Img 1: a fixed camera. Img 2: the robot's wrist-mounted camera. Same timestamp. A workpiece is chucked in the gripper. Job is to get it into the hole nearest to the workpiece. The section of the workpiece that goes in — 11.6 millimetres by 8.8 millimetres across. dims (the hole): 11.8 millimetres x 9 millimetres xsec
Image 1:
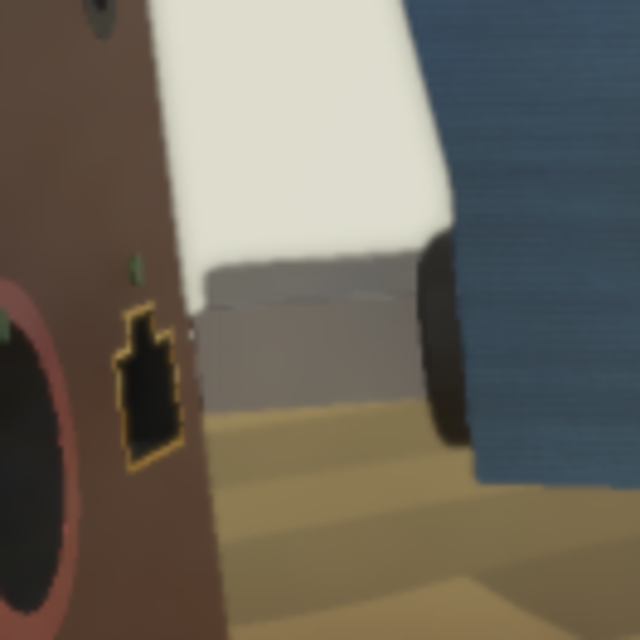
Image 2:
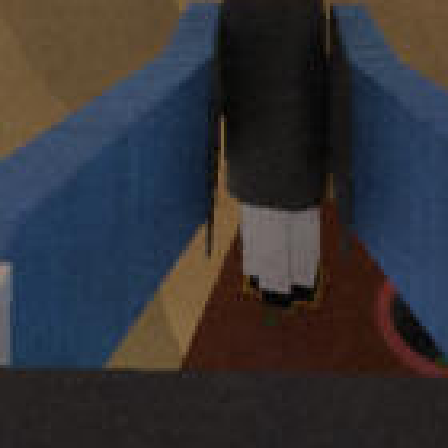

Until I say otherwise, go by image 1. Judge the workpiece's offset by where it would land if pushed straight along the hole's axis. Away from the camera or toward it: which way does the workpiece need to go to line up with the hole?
away
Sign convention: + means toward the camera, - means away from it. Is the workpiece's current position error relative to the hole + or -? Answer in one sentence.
The error is +.
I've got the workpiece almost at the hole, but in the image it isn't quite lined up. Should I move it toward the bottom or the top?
bottom
